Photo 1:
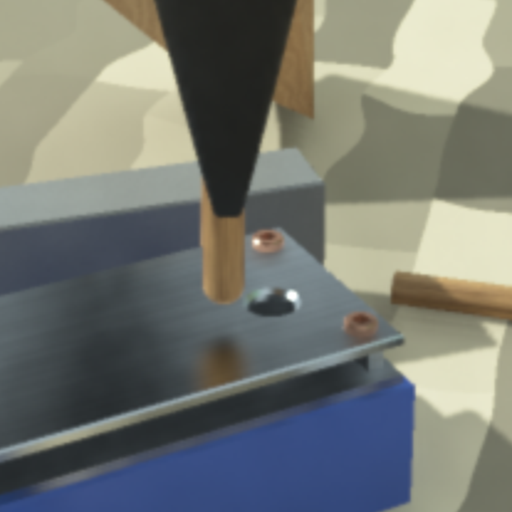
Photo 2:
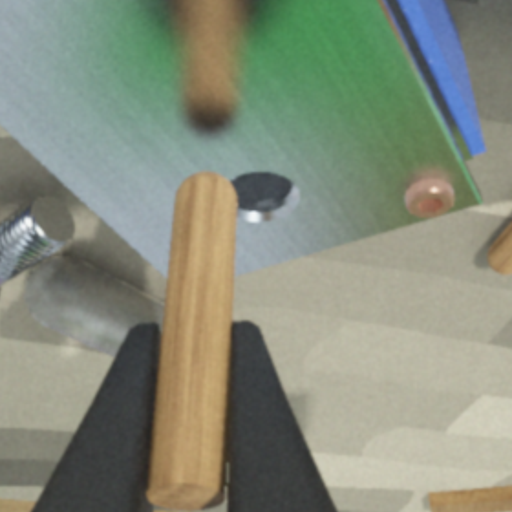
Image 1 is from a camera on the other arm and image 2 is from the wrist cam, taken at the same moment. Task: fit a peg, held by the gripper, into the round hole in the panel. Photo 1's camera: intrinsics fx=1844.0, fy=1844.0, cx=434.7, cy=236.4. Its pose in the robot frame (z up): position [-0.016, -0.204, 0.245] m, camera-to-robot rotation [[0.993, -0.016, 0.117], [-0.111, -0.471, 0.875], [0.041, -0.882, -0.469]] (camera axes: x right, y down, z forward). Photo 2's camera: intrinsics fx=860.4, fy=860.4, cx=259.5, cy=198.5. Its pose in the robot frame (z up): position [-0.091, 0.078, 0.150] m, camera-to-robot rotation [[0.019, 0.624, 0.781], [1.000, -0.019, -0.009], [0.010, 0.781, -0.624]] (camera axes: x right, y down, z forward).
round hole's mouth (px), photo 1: [271, 302]
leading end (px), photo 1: [223, 301]
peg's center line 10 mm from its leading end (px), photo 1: [223, 250]
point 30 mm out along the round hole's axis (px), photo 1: [271, 147]
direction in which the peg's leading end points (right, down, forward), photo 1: [-0.05, 0.87, 0.49]
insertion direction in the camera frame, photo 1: [-0.04, 0.88, 0.47]
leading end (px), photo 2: [207, 178]
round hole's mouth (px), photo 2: [259, 197]
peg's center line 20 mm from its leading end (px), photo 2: [197, 331]
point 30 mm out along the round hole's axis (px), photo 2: [262, 422]
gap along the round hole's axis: 4 mm
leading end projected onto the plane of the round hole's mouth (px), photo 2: [208, 154]
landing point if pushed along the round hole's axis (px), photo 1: [224, 320]
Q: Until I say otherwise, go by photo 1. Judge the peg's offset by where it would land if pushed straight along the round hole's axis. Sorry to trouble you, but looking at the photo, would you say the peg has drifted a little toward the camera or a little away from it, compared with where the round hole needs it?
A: toward
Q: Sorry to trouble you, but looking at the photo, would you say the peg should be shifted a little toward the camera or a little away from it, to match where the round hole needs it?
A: away
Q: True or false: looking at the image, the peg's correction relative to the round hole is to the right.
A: True
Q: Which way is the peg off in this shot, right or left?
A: It's off to the left.
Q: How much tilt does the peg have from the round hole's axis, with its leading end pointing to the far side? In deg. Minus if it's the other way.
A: 1
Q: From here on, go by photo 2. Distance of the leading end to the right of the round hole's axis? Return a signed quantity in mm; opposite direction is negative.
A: -6
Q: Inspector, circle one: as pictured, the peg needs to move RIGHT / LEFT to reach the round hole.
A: Right
